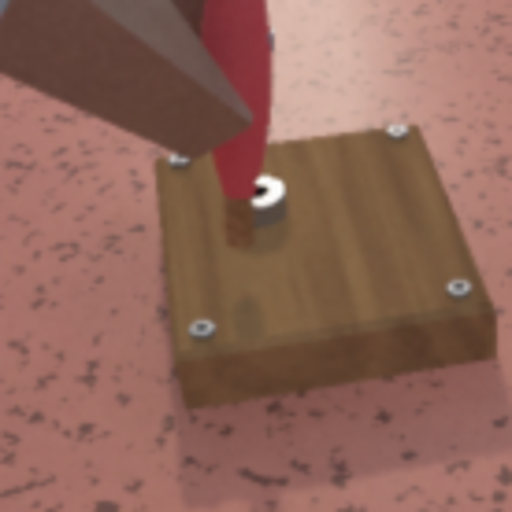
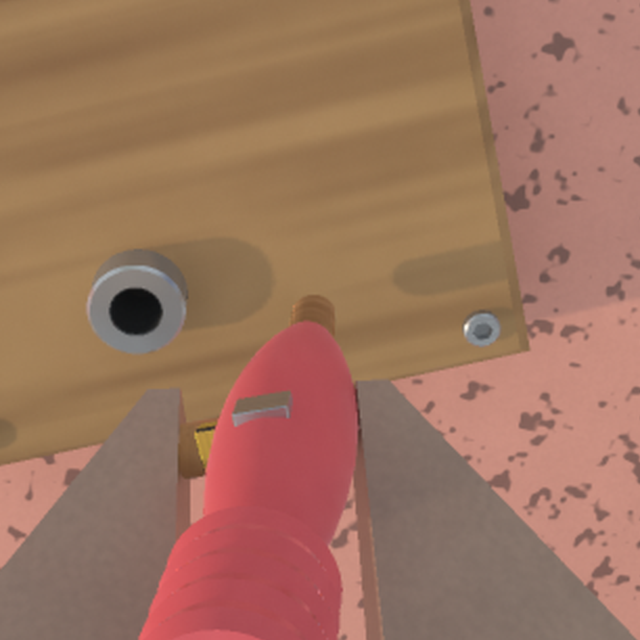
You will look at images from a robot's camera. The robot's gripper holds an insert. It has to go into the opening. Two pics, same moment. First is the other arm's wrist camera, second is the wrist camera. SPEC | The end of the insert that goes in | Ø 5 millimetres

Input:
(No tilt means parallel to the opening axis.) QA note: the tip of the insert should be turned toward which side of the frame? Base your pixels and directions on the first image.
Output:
Right
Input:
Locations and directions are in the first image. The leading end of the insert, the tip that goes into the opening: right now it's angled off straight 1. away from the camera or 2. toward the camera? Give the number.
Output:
2
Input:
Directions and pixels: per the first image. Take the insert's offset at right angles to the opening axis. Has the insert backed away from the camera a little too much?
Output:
No
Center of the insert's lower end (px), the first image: (239, 243)
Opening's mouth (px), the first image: (255, 191)
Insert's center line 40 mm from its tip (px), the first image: (236, 27)
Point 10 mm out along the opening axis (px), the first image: (247, 145)
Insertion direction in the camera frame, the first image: [0.00, 0.76, 0.65]
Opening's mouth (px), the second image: (135, 311)
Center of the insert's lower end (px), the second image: (314, 315)
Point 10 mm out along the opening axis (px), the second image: (127, 354)
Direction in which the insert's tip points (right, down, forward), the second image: [0.11, -0.22, 0.97]
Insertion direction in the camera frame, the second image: [-0.02, -0.34, 0.94]
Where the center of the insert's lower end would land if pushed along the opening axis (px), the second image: (314, 311)
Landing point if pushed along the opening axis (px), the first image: (240, 247)
